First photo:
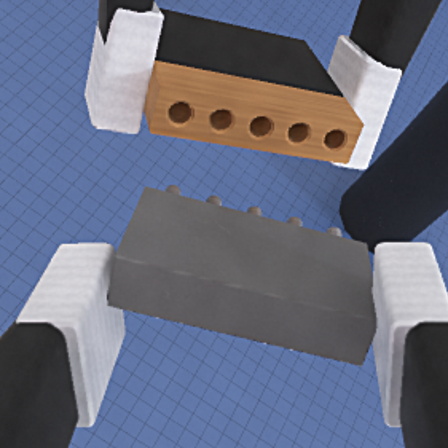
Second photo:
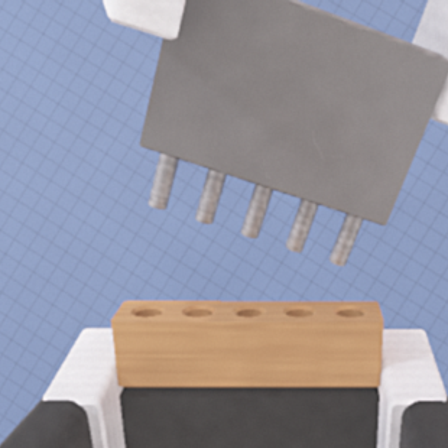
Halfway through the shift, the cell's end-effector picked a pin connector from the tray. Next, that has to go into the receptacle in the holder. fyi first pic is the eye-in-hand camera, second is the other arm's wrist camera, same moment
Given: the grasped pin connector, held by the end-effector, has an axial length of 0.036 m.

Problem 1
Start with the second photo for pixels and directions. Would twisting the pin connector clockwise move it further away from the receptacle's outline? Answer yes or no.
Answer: No
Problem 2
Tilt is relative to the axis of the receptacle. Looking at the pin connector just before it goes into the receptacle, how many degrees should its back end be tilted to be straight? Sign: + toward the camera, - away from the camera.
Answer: -7°
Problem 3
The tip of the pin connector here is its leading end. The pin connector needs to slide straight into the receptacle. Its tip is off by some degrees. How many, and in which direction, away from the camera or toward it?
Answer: 7 degrees, away from the camera.
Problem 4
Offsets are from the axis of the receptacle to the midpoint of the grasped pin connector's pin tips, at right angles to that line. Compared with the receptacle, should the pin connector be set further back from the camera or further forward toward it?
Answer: Further forward
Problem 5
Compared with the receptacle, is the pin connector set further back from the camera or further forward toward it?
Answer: Further back
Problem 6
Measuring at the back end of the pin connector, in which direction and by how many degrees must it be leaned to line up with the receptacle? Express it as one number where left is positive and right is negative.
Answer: +18°
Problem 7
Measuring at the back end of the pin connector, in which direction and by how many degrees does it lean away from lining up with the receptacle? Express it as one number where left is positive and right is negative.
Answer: -18°
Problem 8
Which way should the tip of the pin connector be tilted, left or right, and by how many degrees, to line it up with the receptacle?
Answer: Right, 18 degrees
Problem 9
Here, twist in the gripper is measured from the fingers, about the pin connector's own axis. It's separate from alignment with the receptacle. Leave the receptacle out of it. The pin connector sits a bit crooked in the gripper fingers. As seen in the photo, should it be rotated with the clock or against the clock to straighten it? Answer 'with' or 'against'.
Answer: against
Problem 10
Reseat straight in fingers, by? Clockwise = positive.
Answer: -16°
